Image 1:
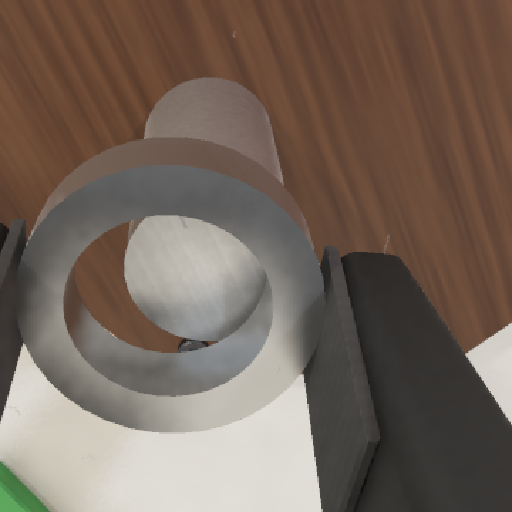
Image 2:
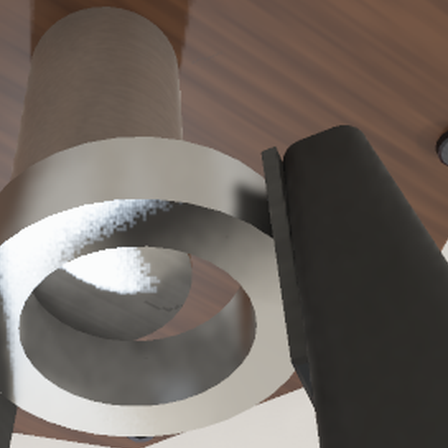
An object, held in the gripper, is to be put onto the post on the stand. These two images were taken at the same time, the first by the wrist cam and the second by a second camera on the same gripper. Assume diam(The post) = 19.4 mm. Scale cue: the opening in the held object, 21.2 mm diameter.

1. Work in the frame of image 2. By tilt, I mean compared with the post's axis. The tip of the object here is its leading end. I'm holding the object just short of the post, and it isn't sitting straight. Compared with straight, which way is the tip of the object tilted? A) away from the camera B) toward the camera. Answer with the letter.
B
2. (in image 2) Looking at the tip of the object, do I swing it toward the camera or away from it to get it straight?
Away
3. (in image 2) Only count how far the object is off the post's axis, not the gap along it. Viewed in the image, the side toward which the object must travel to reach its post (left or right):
Left
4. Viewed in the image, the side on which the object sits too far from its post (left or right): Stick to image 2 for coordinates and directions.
Right
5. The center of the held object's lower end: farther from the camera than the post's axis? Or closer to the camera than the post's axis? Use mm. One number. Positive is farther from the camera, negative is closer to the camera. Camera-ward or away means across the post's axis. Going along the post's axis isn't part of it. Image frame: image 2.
-2.3
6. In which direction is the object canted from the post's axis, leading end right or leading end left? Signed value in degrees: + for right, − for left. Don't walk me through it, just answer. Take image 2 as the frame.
-1
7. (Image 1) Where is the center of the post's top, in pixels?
(210, 270)
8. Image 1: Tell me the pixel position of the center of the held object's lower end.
(169, 272)
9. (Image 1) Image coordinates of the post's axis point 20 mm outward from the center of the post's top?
(214, 383)
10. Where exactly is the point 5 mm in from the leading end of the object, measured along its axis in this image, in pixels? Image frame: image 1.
(167, 294)
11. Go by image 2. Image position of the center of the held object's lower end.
(134, 267)
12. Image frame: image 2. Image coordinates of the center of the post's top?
(93, 278)
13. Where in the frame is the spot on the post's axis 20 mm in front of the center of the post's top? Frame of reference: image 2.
(84, 440)
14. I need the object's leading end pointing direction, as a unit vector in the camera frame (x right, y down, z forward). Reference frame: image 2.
[0.03, -0.70, 0.71]
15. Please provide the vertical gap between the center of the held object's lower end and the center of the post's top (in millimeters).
0.9 mm
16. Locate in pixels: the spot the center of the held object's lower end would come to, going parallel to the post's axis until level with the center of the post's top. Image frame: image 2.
(134, 261)
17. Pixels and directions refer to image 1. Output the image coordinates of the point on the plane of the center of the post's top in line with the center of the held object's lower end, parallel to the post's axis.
(169, 268)
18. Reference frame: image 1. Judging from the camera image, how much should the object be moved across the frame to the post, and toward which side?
4.6 mm toward the right
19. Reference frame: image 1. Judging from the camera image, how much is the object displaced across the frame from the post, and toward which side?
4.6 mm toward the left
